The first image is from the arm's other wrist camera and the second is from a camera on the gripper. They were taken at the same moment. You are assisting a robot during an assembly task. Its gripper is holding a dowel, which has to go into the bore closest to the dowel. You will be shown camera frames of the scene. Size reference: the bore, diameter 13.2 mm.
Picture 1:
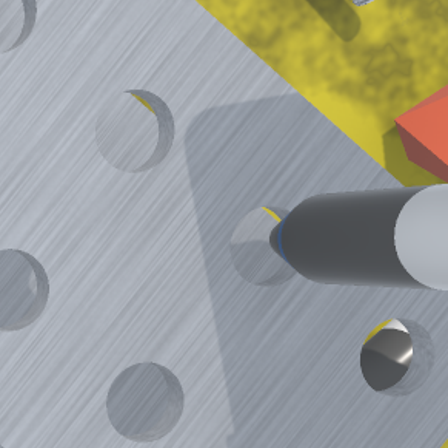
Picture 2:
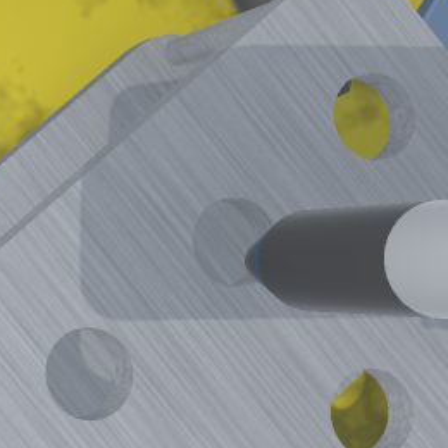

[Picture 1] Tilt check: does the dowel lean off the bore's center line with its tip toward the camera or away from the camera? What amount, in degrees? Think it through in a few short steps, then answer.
If it were straight, the dowel would be seen about 41° from end-on
It's seen about 38° from end-on
Its rear end leans 41 - 38 = 3° toward the camera, so its tip points away from the camera
So: 3° away

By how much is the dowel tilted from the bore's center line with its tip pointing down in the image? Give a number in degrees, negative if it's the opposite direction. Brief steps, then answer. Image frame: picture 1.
Tip at [286, 239]
20 mm back along its center line: [405, 237]
If it were straight, that would be at [413, 248]
The difference has a component of 10.4 px up in the image
At about 7.83 px/mm, that's 10.4 / 7.83 = 1.3 mm
Its rear end leans asin(1.3 / 20) = 4° that way, so its tip points down in the image
So: 4

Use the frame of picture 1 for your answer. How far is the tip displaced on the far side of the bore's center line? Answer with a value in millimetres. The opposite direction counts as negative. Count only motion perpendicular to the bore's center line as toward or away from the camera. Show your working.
Picture 1: tip at [286, 239], bore at [268, 246]
Picture 2: tip at [264, 260], bore at [235, 242]
Let g be the gap along the axis, d the offset away from picture 1's camera, and s the offset downward in picture 1
s ≈ -1.3 mm
In picture 1 it looks 2.0 mm out along the axis: 0.65 g + 0.76 d = 2.0
In picture 2 it looks 2.8 mm across the axis (down is positive): -0.93 d + 0.37 s = 2.8
Solving: g = 7.2 mm, d = -3.5 mm
So: -3.5
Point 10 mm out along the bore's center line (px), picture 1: [322, 251]
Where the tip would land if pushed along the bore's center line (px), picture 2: [221, 263]
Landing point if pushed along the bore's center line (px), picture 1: [249, 236]

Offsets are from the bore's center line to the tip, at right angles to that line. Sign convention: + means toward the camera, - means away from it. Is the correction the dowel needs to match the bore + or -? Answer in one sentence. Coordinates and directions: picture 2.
The correction is -.

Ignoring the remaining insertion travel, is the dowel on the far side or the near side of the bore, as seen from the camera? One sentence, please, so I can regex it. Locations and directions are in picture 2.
It is on the near side.

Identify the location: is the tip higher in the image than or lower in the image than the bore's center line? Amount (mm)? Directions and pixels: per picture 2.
2.9 mm lower

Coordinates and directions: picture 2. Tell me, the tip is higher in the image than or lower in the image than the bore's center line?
Lower
